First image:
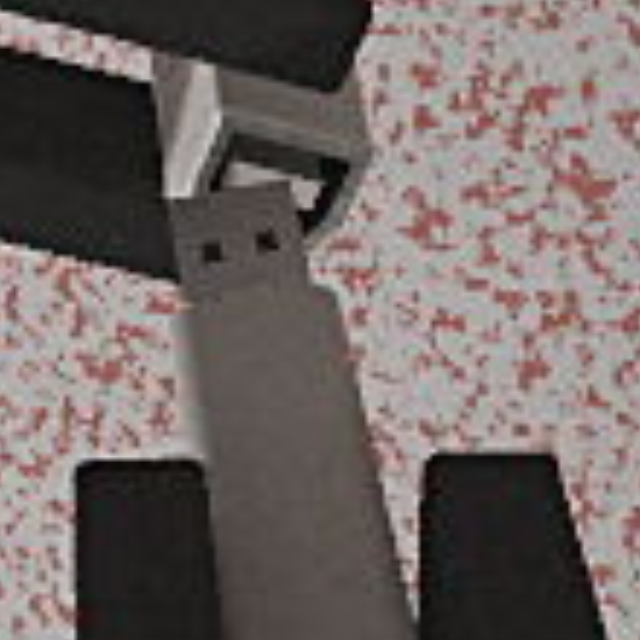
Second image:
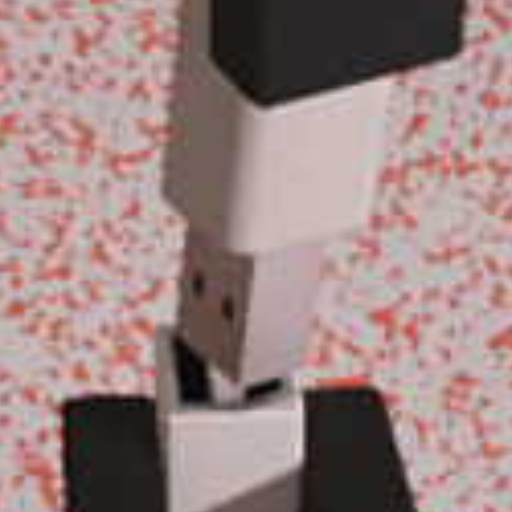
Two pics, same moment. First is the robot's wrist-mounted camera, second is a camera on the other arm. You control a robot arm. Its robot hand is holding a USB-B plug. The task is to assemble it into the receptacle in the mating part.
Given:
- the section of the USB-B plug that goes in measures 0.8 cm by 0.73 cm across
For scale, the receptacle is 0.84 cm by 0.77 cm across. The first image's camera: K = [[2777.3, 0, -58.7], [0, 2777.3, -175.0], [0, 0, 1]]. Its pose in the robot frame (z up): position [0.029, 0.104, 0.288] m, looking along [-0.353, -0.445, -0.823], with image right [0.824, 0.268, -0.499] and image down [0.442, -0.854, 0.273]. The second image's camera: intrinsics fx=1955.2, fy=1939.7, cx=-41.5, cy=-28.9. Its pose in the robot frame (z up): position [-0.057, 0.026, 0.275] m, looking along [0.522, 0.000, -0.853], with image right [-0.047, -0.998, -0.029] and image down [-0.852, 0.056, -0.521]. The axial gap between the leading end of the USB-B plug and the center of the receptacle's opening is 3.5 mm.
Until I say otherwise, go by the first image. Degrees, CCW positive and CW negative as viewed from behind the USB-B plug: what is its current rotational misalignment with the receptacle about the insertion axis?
30°
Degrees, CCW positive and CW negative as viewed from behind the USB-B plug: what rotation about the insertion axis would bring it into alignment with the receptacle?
-30°
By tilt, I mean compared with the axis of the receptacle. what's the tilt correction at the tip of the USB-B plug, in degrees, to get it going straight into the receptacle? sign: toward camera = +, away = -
-7°
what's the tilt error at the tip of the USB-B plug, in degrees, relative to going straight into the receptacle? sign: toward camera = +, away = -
+7°
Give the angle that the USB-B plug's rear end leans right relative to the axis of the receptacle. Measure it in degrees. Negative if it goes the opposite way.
1
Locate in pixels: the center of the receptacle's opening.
(272, 192)
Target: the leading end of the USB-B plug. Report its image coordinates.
(235, 227)
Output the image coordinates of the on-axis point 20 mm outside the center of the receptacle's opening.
(307, 386)
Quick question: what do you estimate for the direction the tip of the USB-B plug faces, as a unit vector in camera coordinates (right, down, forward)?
[-0.05, -0.56, 0.82]
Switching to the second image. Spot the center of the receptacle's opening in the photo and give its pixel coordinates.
(226, 366)
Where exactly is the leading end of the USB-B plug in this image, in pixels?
(245, 350)
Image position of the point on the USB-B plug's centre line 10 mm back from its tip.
(260, 233)
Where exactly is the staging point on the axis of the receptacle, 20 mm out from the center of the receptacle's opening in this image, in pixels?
(229, 145)
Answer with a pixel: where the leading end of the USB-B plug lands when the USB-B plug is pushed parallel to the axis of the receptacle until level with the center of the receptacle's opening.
(244, 388)
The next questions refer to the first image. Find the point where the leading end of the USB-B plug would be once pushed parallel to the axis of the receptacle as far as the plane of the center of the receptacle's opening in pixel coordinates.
(230, 195)
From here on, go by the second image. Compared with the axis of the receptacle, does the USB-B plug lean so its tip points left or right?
Left
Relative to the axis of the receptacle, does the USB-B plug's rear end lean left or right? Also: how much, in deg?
5° right
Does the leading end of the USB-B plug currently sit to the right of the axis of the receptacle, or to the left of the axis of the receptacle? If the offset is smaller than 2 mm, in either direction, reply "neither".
neither
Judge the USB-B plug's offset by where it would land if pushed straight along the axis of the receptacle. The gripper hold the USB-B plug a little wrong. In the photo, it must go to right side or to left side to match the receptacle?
Left side
